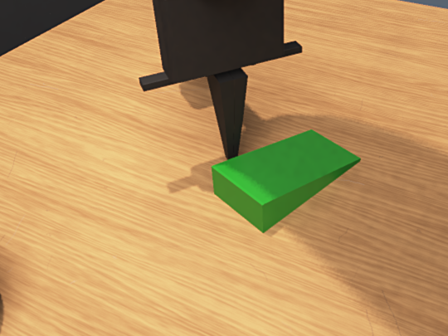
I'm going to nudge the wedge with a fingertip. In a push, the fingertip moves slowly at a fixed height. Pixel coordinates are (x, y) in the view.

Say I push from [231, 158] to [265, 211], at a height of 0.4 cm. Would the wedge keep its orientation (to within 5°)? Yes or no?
No
